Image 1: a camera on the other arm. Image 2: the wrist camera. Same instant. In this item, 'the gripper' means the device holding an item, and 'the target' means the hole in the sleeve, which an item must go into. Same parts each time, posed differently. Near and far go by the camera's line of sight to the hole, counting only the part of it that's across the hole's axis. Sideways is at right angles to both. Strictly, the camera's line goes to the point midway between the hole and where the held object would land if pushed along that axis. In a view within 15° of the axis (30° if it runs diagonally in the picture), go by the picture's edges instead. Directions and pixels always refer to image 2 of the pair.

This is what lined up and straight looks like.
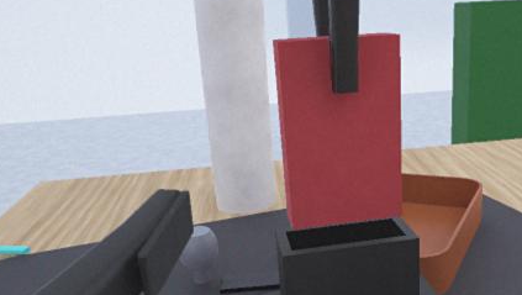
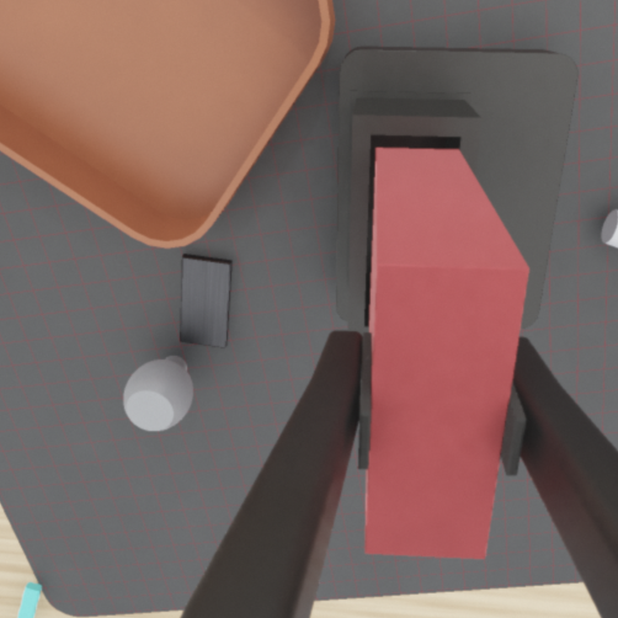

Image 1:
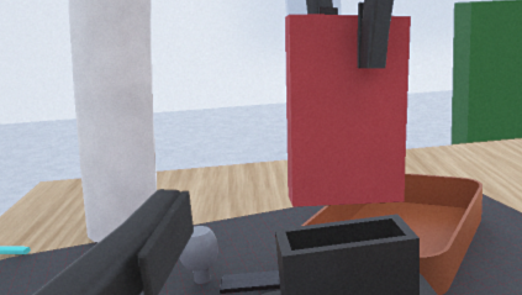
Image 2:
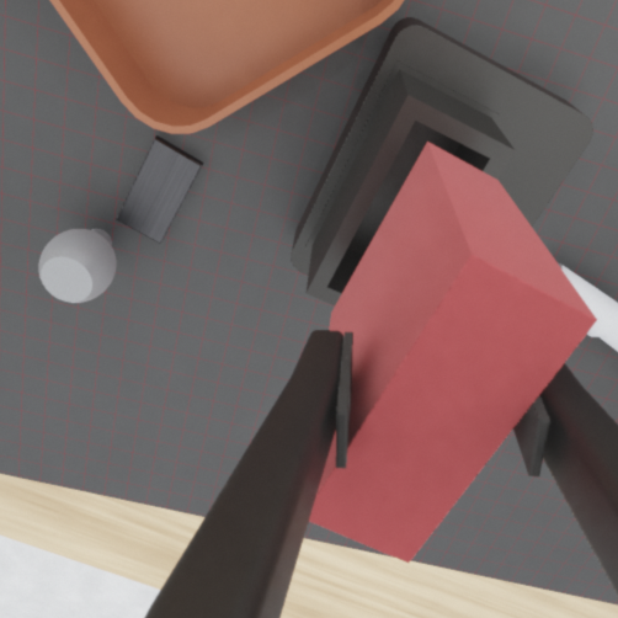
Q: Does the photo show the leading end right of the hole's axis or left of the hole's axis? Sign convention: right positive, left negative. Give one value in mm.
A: 1

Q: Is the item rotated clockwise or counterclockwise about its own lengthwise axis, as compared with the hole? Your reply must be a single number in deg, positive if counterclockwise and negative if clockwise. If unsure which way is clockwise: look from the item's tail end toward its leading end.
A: -1

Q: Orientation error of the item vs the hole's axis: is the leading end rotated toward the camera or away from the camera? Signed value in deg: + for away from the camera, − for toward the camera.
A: 5

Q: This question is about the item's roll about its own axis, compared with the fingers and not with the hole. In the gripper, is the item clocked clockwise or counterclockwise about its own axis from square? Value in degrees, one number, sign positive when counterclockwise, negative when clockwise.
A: -26
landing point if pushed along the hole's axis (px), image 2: [405, 223]
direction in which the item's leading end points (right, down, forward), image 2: [0.05, -0.44, 0.89]

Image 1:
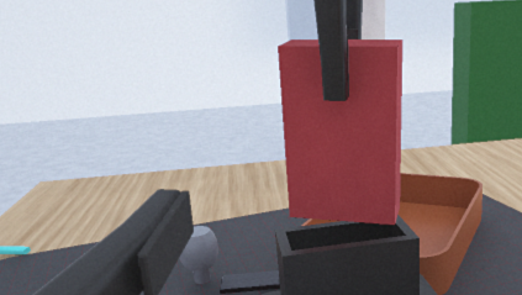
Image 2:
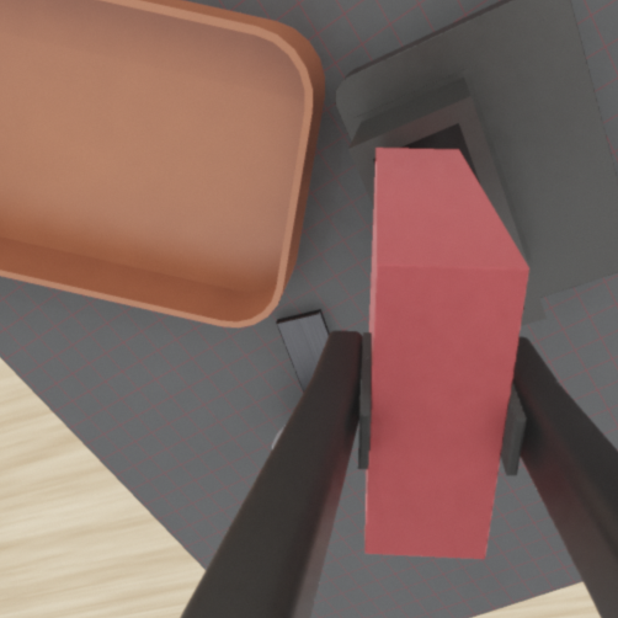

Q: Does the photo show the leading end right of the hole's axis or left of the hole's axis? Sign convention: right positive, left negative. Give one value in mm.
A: -12

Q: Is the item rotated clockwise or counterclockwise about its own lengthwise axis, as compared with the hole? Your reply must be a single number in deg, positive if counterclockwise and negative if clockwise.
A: -25

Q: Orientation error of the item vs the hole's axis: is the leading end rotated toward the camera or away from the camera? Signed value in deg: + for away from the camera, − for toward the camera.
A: 2

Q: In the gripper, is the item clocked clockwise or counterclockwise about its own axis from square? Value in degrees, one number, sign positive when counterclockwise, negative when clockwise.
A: 0
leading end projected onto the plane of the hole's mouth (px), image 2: [411, 240]
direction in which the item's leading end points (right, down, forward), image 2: [0.05, -0.44, 0.89]

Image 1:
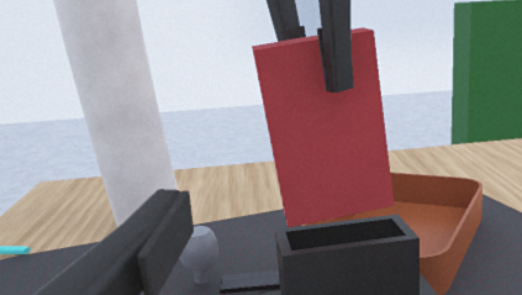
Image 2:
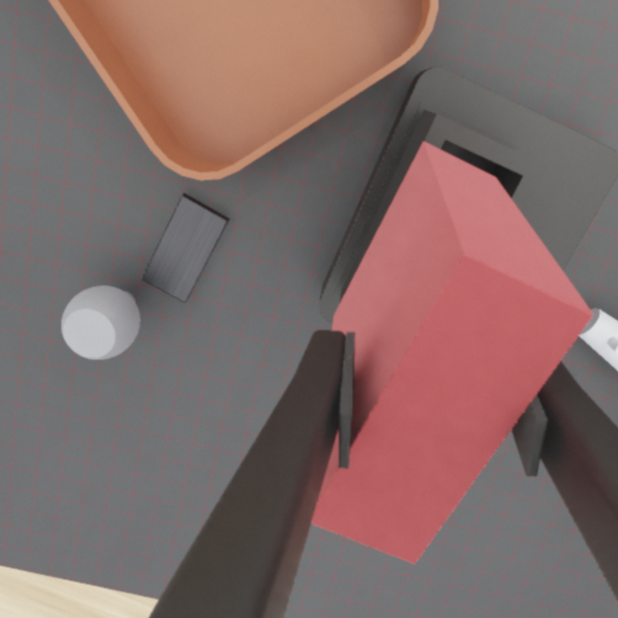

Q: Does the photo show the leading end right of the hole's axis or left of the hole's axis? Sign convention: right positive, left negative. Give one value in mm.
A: -9

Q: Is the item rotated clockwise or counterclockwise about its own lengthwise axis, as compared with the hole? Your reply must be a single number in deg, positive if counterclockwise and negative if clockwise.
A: -2

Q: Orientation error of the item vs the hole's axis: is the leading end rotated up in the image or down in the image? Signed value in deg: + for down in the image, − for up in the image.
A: -6

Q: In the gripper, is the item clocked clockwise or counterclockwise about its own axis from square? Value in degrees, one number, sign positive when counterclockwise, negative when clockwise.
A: -24
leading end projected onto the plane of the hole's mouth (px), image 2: [407, 241]
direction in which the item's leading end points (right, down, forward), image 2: [0.05, -0.44, 0.89]

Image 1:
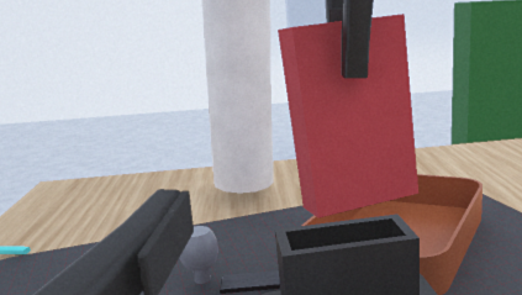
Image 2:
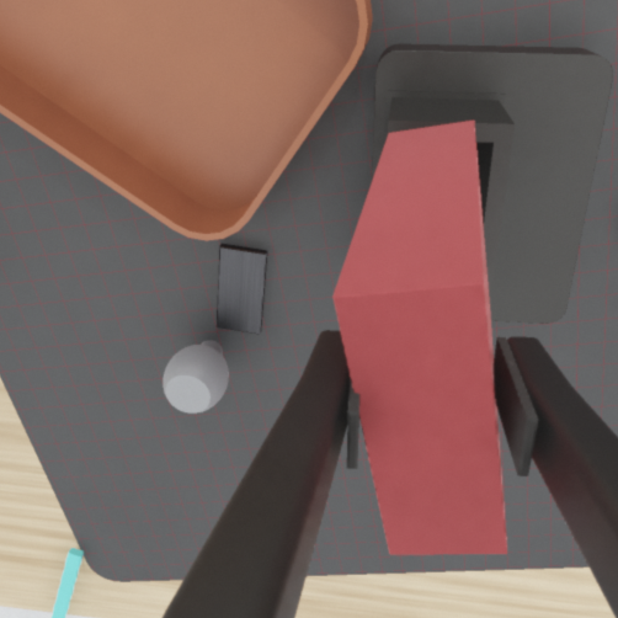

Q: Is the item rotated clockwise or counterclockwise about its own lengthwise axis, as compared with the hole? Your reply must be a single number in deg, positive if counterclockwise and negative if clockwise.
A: 11

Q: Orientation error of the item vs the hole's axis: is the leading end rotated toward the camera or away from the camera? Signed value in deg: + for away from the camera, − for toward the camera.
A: -3

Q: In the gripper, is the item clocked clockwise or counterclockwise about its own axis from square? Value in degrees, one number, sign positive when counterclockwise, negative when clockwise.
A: 11
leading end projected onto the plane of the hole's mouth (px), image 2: [440, 208]
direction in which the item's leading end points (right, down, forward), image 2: [0.16, -0.53, 0.83]

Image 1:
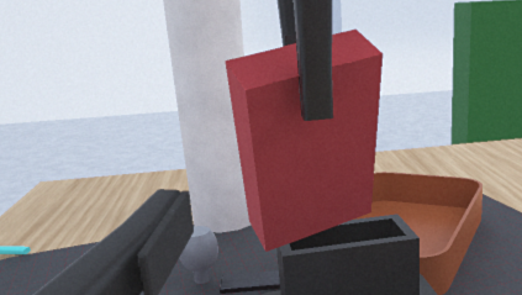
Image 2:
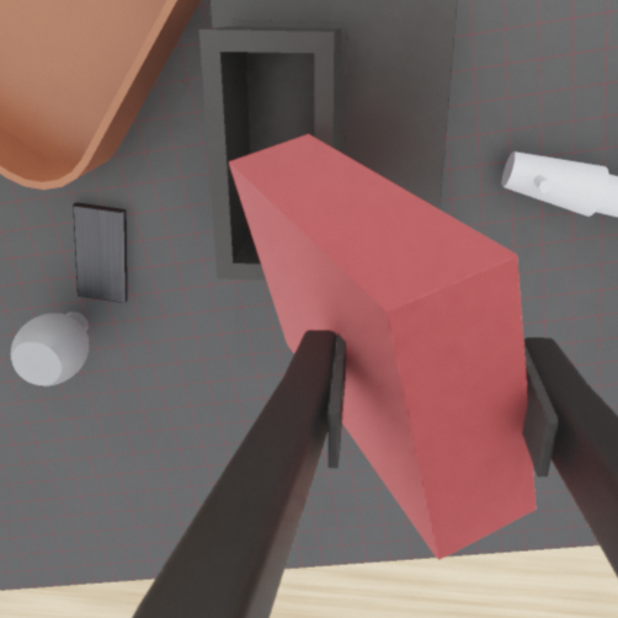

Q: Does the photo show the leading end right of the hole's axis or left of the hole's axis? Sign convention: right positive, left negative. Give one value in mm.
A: 16

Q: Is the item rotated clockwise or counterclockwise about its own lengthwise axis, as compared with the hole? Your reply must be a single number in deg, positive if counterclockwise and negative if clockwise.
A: 15

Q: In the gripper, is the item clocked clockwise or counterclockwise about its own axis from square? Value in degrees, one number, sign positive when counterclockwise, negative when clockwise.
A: 14
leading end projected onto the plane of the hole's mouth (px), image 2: [302, 229]
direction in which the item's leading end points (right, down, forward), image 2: [-0.38, -0.45, 0.81]
